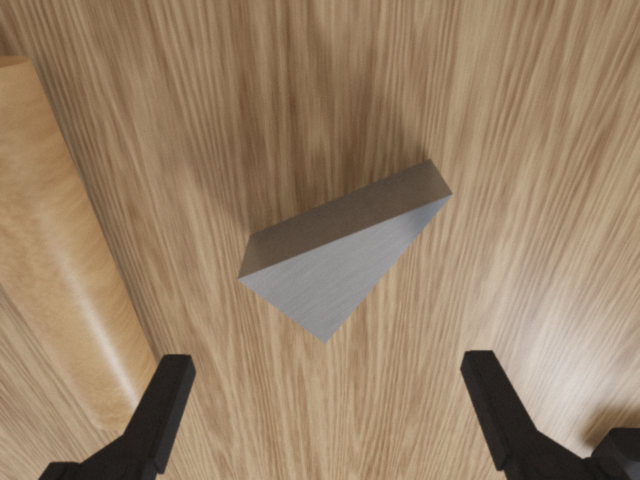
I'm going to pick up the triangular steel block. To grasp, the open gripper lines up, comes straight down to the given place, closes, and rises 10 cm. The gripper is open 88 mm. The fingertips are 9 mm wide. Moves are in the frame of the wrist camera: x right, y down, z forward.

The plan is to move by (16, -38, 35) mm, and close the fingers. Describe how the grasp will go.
A finger hits the triangular steel block on the way in.
